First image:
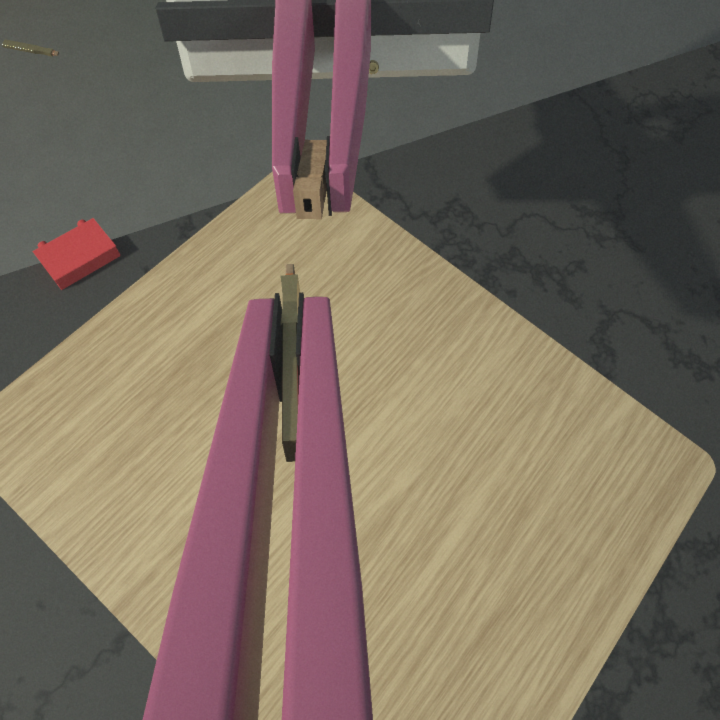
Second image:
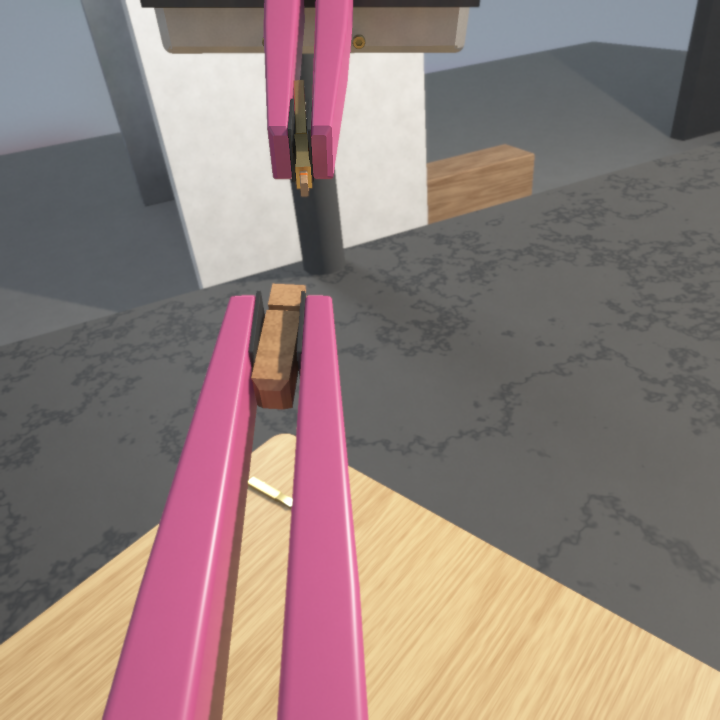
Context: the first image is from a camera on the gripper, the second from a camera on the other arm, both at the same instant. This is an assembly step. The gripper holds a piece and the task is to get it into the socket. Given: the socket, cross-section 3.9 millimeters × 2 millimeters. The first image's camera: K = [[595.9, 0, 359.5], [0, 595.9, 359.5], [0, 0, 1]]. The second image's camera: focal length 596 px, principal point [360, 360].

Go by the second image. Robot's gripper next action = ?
Swing the piece's rear end 8.6 degrees right, pivoting on its tip. Shift the piece 1.6 mm right and 4.7 mm away from the camera. Then slide it straight in.
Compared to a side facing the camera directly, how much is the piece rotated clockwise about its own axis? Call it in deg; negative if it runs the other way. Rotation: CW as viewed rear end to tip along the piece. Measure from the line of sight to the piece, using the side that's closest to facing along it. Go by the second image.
1.1
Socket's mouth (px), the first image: [307, 205]
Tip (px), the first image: [290, 270]
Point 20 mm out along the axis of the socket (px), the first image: [296, 259]
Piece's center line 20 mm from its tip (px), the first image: [291, 342]
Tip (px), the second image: [304, 189]
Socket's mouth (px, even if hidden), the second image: [290, 299]
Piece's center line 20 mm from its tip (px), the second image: [301, 139]
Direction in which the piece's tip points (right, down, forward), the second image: [0.09, 0.78, -0.62]
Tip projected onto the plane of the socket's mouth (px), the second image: [285, 280]
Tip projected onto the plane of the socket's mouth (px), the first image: [308, 187]
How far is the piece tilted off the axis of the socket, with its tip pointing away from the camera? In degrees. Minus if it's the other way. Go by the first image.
2.8
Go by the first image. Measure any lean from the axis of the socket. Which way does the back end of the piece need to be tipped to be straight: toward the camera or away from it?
The back end needs to be tipped away from the camera.
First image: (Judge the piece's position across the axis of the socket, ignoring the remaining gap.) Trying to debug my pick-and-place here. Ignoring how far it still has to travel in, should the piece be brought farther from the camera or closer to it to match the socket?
Farther
